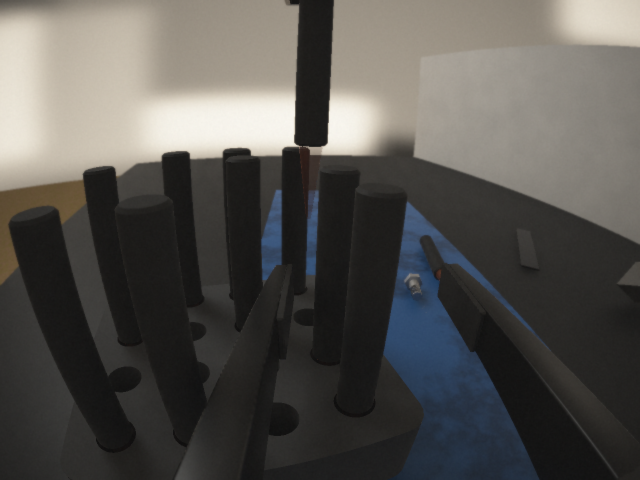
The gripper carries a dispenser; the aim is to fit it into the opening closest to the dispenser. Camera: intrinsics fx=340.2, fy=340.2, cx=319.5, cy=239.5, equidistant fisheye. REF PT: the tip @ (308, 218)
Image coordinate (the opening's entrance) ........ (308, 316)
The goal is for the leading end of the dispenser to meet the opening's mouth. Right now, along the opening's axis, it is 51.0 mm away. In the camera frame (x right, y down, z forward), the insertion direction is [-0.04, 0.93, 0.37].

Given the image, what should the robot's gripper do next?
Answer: It's lined up and straight, so slide it straight in.
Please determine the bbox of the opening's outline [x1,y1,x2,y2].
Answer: [293, 308, 324, 326]
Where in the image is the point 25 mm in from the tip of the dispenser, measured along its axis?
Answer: (310, 159)
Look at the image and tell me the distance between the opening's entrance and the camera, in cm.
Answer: 16.8 cm
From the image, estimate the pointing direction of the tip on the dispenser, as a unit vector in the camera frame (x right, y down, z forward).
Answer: [-0.04, 0.93, 0.37]
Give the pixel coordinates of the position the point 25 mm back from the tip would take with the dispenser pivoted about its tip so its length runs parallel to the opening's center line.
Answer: (310, 159)
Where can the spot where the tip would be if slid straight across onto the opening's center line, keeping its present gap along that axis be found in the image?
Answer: (311, 217)
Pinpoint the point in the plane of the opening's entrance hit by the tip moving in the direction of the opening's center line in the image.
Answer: (305, 318)
